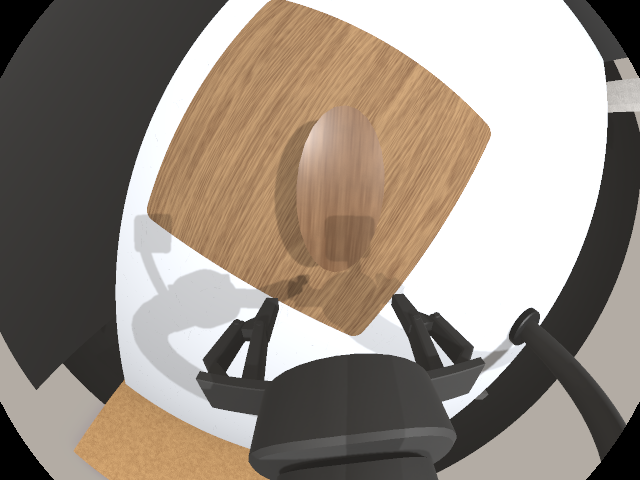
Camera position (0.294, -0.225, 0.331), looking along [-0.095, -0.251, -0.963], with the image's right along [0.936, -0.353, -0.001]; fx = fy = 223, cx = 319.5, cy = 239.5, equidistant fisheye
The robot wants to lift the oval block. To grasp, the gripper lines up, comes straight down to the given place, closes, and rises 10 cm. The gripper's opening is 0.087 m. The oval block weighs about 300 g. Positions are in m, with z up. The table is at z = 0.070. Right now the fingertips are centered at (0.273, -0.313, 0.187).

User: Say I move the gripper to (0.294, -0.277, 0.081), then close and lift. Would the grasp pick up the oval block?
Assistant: Yes

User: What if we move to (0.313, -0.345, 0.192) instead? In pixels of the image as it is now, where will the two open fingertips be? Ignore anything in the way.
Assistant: (342, 324) and (443, 314)

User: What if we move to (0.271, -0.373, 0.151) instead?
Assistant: (307, 332) and (391, 327)

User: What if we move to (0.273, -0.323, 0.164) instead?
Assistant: (287, 298) and (386, 295)

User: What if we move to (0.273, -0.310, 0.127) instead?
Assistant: (287, 269) and (374, 267)
